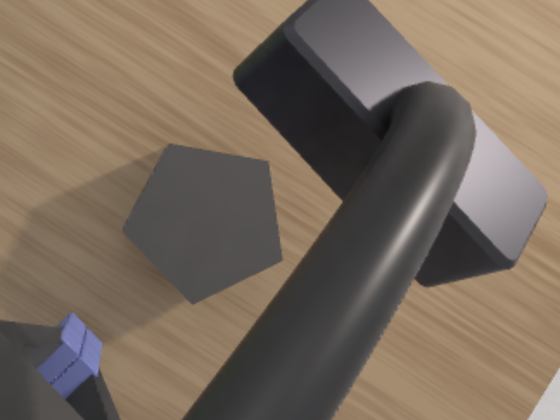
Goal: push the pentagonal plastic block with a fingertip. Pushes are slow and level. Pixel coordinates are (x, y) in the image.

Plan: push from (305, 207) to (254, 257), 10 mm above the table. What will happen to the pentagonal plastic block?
It slides, and turns clockwise by about 35° (seen from above).
